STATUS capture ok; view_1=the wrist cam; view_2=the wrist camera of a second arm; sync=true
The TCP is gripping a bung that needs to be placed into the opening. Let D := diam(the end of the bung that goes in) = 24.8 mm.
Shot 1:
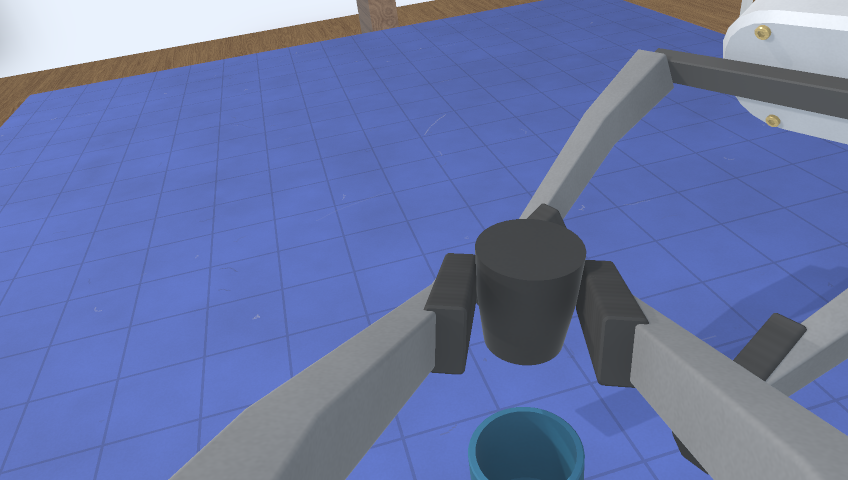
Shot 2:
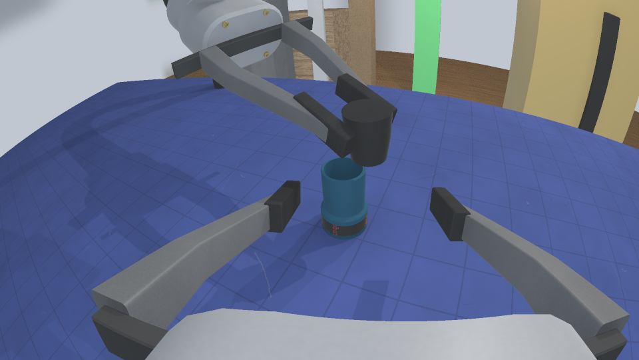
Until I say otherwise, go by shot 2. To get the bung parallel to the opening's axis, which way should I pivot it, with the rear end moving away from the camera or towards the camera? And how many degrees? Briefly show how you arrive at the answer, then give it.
Bottom at (368,155)
20 mm back along its center line: (367,124)
If it were straight, that would be at (369,123)
The difference has a component of 1.1 px towards the camera
At about 0.84 px/mm, that's 1.1 / 0.84 = 1.3 mm
Its rear end leans asin(1.3 / 20) = 4° that way, so its bottom points away from the camera
So: away, 4°
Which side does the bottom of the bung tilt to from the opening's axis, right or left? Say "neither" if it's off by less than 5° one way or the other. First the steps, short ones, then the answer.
Bottom at (368,155)
20 mm back along its center line: (367,124)
If it were straight, that would be at (369,123)
The difference has a component of 2.0 px left
At about 1.9 px/mm, that's 2.0 / 1.9 = 1.1 mm
Its rear end leans asin(1.1 / 20) = 3° that way, so its bottom points right
So: neither
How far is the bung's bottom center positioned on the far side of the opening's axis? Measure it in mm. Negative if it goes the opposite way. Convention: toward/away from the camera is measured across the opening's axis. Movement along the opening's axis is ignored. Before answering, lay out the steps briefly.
Shot 2: bottom at (368,155), opening at (343,168)
Shot 1: bottom at (523,337), opening at (525,450)
Let g be the gap along the axis, d the offset away from shot 2's camera, and s the offset to the right in shot 2
s ≈ 15.5 mm
In shot 2 it looks 6.9 mm out along the axis: 0.82 g + 0.57 d - 0.03 s = 6.9
In shot 1 it looks 28.4 mm out along the axis: 0.61 g - 0.52 d + 0.59 s = 28.4
Solving: g = 19.1 mm, d = -14.6 mm
So: -14.6
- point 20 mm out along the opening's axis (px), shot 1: (523,395)
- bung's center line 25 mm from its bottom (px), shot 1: (529,259)
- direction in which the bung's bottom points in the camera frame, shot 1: [0.03, 0.83, 0.55]
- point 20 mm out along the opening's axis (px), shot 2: (342,141)
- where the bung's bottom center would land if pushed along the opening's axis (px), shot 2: (368,182)
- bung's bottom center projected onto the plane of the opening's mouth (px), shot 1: (525,387)
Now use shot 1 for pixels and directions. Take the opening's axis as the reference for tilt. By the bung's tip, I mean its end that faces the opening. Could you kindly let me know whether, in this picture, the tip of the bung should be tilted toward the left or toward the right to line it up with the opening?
The tip should be tilted toward the right.
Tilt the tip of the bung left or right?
Right
